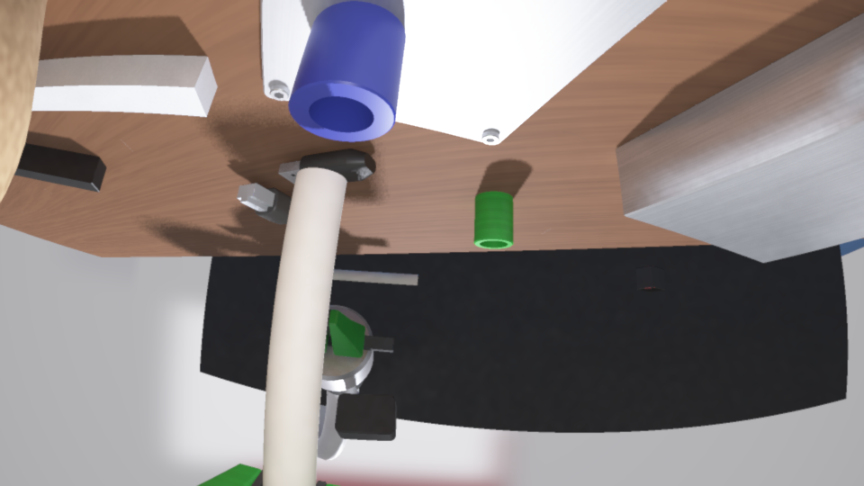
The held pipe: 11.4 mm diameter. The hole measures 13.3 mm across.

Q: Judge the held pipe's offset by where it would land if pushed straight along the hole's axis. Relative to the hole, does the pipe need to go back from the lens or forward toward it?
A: Forward toward the lens, 14 mm.
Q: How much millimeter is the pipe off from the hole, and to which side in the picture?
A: 2 mm to the left
